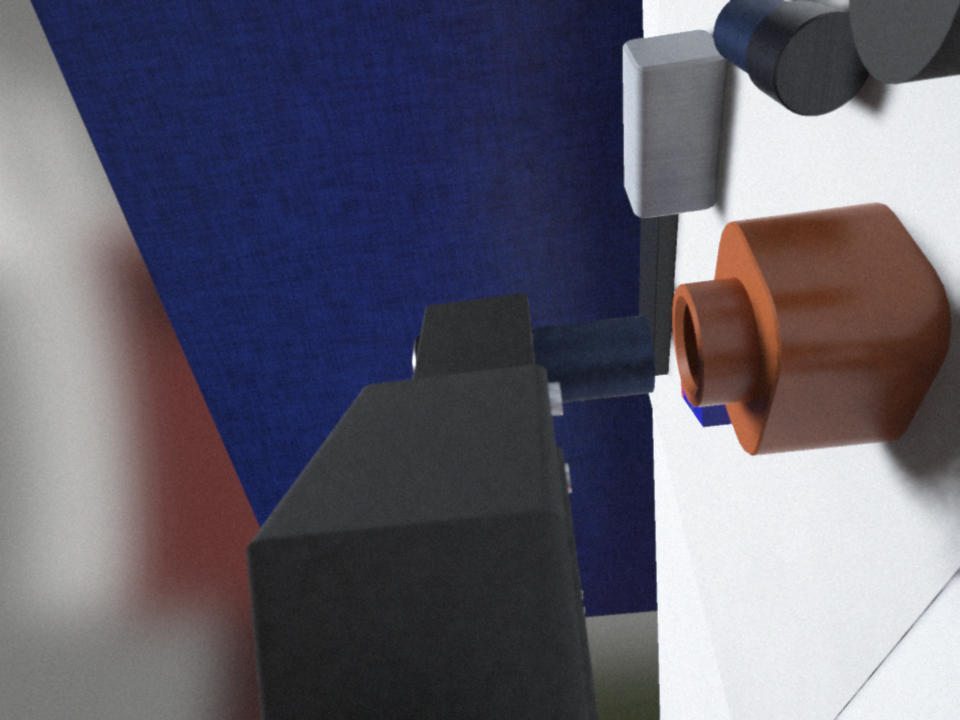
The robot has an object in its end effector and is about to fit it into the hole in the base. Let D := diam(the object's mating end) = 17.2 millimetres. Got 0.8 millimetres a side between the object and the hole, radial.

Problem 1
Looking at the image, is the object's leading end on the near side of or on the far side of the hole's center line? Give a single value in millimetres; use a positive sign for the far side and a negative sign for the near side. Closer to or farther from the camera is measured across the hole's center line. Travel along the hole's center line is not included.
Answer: -0.9
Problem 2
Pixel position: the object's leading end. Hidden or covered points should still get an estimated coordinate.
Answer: (647, 354)
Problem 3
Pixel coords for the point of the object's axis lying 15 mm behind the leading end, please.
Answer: (579, 361)
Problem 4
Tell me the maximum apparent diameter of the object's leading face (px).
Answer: 78
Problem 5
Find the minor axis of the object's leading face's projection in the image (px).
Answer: 12
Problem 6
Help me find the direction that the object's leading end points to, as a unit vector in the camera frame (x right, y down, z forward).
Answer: [0.99, -0.11, -0.08]
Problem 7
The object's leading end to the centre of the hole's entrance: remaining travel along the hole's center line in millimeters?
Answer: 8.6 mm
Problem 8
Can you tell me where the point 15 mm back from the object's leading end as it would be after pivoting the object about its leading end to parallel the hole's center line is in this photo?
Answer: (579, 362)
